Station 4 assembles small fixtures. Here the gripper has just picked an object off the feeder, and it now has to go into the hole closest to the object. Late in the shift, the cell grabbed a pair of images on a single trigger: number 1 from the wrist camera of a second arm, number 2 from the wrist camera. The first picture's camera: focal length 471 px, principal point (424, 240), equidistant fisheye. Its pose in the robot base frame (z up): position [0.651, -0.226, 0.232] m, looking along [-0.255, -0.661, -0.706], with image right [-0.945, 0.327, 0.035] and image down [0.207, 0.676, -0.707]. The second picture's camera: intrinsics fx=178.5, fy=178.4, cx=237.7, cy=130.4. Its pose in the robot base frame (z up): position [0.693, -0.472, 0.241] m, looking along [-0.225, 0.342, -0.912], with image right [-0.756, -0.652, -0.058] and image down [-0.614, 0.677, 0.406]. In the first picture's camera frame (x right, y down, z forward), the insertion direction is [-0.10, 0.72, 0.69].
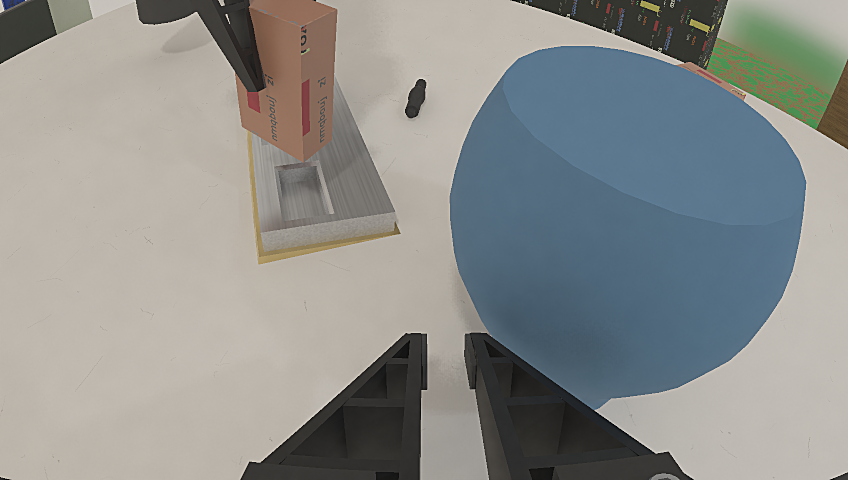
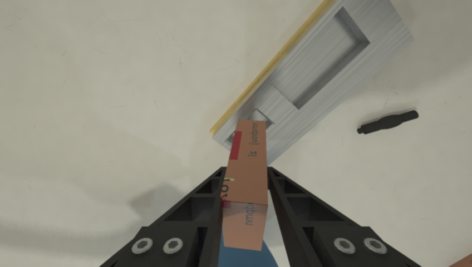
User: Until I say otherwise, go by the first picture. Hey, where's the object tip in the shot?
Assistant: (285, 133)
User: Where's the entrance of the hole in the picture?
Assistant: (302, 188)
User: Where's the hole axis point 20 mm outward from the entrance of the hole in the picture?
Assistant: (299, 155)
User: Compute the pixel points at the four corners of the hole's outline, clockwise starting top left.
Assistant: (277, 168), (316, 162), (329, 211), (286, 218)
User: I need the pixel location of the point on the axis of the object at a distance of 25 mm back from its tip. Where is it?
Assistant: (283, 90)
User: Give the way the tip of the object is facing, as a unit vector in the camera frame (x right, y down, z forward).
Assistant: [-0.15, 0.60, 0.79]
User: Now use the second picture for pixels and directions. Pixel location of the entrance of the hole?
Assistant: (249, 133)
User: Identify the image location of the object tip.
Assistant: (250, 142)
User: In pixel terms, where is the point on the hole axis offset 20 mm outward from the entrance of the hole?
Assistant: (250, 143)
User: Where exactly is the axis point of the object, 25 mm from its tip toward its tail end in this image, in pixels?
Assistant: (248, 164)
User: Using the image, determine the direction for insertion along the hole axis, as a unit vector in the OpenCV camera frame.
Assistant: [0.00, -0.45, 0.89]
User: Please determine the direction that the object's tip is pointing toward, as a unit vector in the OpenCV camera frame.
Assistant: [0.11, -0.55, 0.83]
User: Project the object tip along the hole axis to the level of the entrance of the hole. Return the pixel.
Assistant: (248, 126)
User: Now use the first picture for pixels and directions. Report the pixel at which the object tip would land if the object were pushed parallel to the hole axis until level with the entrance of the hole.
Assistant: (290, 184)
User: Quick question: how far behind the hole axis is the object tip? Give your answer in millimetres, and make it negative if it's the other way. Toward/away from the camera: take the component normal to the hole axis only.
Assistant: 4.6
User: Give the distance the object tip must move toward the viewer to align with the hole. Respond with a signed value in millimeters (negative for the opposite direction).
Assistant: 4.6
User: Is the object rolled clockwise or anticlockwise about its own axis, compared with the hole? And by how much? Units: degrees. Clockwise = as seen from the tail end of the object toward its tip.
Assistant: 40 degrees anticlockwise
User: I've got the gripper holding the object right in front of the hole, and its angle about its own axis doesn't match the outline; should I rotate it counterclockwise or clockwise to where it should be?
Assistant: Rotate it 40° clockwise.
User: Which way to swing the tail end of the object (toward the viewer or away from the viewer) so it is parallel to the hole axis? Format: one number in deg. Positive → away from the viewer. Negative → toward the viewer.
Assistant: 9
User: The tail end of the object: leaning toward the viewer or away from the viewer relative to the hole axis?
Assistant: toward
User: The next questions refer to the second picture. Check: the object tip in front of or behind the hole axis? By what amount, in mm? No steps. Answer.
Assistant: 7.5 mm in front
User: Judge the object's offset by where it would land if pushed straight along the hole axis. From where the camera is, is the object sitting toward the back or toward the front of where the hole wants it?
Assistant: front
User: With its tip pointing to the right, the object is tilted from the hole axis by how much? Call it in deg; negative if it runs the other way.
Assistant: 7
